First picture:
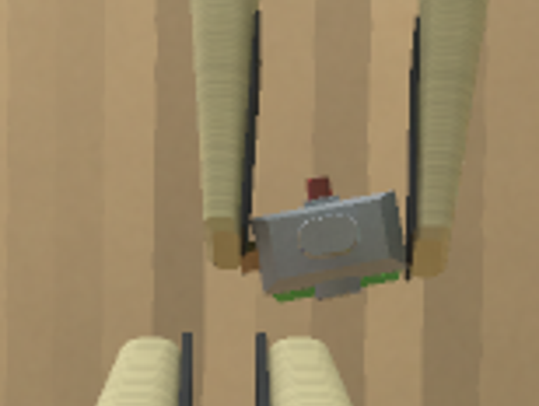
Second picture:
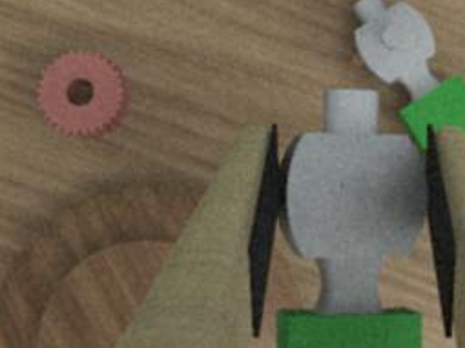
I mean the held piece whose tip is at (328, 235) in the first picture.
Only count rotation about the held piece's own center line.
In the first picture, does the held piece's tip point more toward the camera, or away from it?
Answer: toward
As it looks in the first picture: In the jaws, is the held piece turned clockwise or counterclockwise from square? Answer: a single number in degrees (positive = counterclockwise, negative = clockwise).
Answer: +13.1
